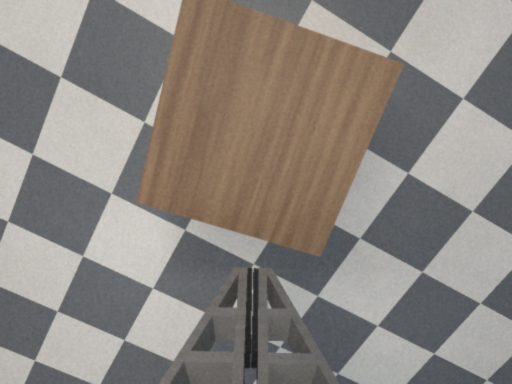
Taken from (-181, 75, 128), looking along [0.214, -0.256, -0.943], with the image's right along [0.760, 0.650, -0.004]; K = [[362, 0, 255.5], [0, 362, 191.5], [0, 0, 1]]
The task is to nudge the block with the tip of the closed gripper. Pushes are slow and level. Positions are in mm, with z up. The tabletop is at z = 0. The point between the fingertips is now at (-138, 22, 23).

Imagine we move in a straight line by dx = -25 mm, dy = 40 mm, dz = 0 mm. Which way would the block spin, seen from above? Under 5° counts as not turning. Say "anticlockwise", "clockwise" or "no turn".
anticlockwise

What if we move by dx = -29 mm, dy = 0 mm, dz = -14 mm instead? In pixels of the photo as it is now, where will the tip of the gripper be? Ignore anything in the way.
(190, 209)

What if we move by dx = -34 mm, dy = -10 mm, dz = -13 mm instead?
(161, 221)

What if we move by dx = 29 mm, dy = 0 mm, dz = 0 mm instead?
(315, 325)

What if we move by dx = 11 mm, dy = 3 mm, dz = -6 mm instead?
(280, 280)

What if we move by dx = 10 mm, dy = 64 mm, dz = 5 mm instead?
(426, 160)
